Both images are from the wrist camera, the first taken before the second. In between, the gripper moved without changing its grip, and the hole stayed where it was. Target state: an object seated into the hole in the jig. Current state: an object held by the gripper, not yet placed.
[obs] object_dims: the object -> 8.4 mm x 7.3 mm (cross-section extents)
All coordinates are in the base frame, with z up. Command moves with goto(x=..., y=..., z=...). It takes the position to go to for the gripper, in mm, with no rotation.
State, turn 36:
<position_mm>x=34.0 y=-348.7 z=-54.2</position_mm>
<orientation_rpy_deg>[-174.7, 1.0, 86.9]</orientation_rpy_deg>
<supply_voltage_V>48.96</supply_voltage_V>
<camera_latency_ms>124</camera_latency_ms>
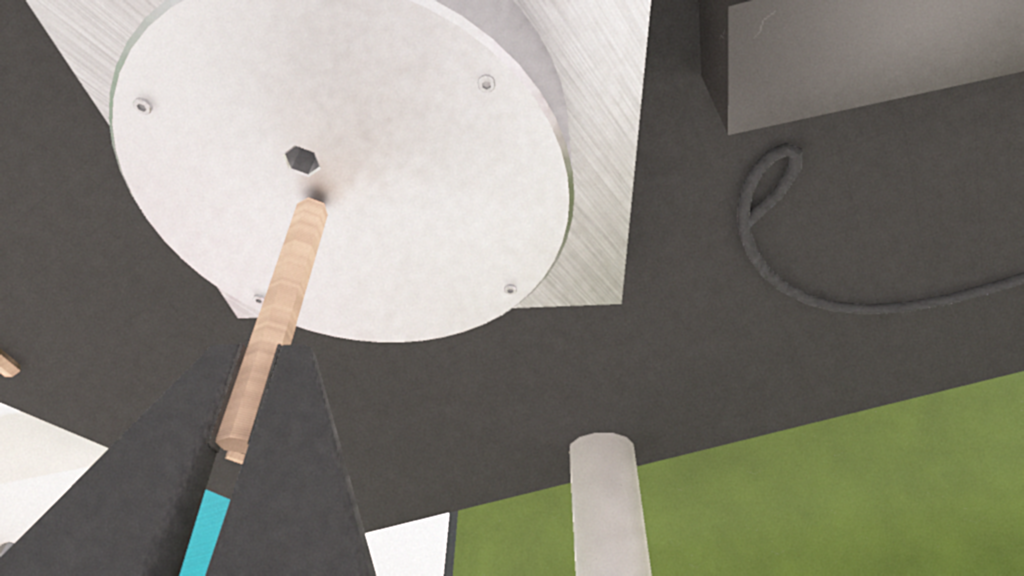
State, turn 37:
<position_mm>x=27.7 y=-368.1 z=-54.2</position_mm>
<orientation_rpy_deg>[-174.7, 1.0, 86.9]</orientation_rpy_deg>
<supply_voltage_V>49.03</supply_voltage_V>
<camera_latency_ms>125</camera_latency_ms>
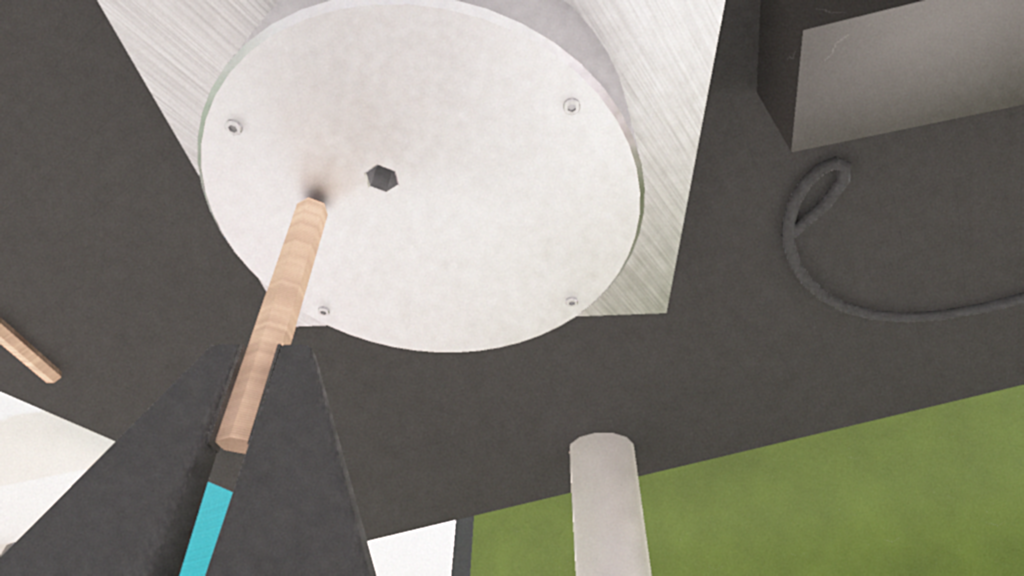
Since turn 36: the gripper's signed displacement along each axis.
x=-6.3 y=-19.4 z=0.0
